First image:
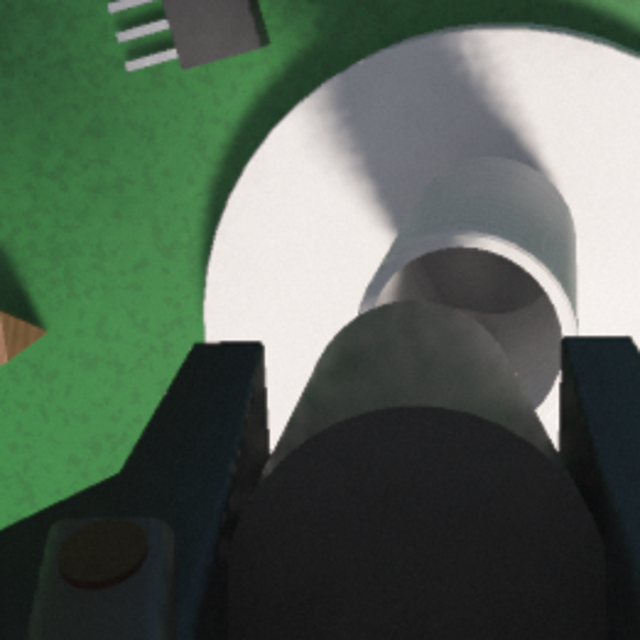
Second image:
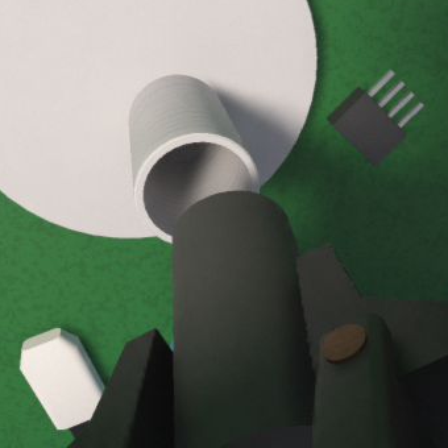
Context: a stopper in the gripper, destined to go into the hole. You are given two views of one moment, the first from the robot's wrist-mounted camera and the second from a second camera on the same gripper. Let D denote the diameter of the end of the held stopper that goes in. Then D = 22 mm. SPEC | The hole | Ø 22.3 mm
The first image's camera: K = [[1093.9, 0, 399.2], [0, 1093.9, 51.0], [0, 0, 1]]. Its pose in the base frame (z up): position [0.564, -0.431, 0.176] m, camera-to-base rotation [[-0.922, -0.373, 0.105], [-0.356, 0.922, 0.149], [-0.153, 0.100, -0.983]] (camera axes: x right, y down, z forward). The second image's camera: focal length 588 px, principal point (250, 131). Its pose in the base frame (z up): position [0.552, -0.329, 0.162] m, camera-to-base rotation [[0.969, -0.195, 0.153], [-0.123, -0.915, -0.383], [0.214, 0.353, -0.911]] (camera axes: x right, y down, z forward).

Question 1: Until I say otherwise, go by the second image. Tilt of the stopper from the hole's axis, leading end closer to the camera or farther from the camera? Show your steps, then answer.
Leading end at (231, 237)
30 mm back along its center line: (261, 395)
If it were straight, that would be at (275, 360)
The difference has a component of 30.6 px farther from the camera
At about 5.88 px/mm, that's 30.6 / 5.88 = 5.2 mm
Its back end leans asin(5.2 / 30) = 10° that way, so its leading end points closer to the camera
=> closer
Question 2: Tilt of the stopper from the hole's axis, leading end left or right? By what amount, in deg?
6° right
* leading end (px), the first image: (413, 407)
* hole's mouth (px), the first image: (465, 341)
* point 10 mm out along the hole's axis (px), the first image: (456, 376)
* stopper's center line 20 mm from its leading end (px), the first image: (414, 478)
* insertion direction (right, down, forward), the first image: [0.15, -0.10, 0.98]
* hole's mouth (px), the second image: (198, 192)
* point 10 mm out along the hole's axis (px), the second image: (205, 216)
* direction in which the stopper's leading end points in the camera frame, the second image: [-0.15, -0.53, 0.83]
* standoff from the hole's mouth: 19.8 mm
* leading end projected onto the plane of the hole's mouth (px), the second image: (213, 187)
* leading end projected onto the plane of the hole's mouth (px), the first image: (437, 334)
